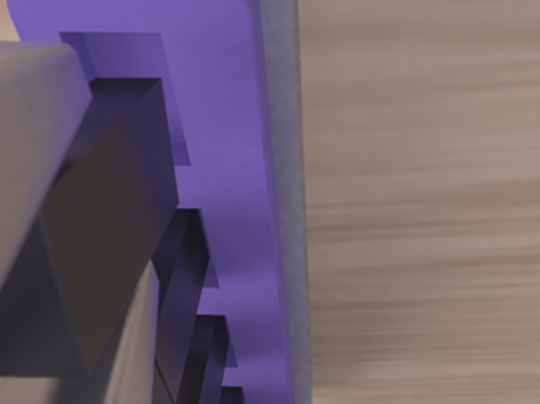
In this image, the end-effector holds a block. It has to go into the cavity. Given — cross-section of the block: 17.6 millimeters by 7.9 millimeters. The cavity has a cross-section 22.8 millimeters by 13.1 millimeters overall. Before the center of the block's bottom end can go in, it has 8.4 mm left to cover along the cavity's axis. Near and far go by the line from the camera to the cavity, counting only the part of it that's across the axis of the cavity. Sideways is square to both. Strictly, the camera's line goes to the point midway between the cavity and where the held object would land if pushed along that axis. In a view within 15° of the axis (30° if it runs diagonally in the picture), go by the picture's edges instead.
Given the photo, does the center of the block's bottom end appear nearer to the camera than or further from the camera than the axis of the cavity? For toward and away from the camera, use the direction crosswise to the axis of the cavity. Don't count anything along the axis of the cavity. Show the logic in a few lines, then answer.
Leading end at (141, 142), cavity at (131, 105)
Gap along the axis ≈ 8.4 mm
Pushed straight in, it lands at (158, 105)
Its miss has a component of 11.9 px nearer to the camera
Scale that way ≈ 5.42 px/mm
Offset = 11.9 / 5.42 = 2.2 mm
Final answer: nearer
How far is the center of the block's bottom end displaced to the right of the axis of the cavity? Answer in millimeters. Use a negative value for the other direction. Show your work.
Leading end at (141, 142), cavity at (131, 105)
Gap along the axis ≈ 8.4 mm
Pushed straight in, it lands at (158, 105)
Its miss has a component of 23.8 px to the right
Scale that way ≈ 7.5 px/mm
Offset = 23.8 / 7.5 = 3.2 mm
Final answer: +3.2
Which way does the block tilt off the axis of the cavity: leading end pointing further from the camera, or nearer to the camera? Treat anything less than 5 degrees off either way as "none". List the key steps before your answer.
If it were straight, the block would be seen about 44° from end-on
It's seen about 31° from end-on
Its rear end leans 44 - 31 = 13° nearer to the camera, so its leading end points further from the camera
Final answer: further
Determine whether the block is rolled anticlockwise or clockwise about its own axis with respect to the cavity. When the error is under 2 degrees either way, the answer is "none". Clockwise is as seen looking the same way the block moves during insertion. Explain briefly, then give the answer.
Across its leading end, its midline runs from (110, 142) to (171, 142)
Matched to the cavity, that would run from (110, 142) to (171, 142)
So it's rolled about 0°
Final answer: none
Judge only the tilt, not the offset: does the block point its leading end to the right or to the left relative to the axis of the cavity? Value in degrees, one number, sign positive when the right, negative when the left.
+8
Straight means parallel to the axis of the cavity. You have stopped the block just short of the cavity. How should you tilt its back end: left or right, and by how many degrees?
Right, 8°
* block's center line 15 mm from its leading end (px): (93, 201)
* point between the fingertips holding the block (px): (91, 184)
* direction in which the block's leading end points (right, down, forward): [0.01, -0.44, 0.90]
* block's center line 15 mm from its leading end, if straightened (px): (100, 230)
